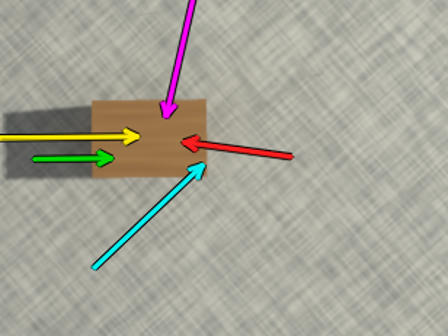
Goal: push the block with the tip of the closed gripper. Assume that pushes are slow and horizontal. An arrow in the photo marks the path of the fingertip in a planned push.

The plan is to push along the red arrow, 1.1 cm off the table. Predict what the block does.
It slides along with almost no turn.

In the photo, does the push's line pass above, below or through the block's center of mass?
Through it

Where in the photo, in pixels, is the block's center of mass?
(147, 137)
